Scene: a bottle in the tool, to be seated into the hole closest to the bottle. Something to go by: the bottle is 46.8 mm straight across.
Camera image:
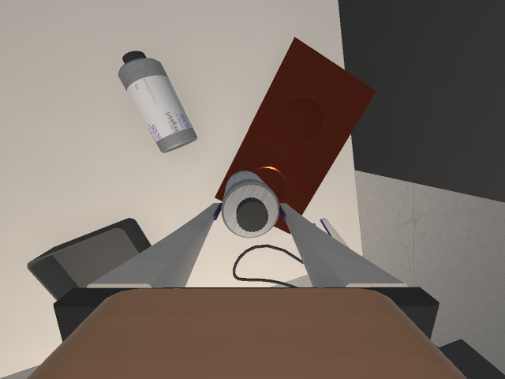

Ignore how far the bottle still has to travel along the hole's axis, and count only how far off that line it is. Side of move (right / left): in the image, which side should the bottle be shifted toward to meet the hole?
Right

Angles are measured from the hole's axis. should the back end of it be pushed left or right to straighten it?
left

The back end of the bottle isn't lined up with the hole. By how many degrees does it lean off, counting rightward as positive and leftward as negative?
+3°
